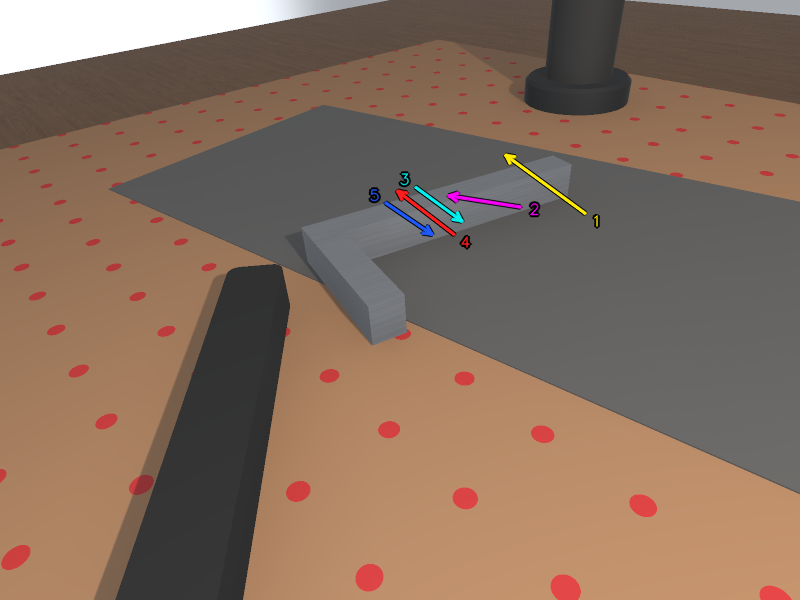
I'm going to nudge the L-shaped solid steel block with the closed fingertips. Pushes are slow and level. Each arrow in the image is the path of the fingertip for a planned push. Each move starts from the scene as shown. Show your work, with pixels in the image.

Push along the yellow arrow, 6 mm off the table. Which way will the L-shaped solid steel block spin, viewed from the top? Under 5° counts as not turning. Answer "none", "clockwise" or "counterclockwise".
Center of mass: (424, 228)
Path: (585, 213) to (505, 155)
Looking along the push, its line passes 91 mm right of the center of mass.
Pushing on the right turns it counterclockwise.
Answer: counterclockwise

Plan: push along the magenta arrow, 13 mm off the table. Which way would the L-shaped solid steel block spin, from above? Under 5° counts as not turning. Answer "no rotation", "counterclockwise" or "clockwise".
Center of mass: (424, 228)
Path: (520, 206) to (449, 195)
Looking along the push, its line passes 38 mm right of the center of mass.
Pushing on the right turns it counterclockwise.
Answer: counterclockwise
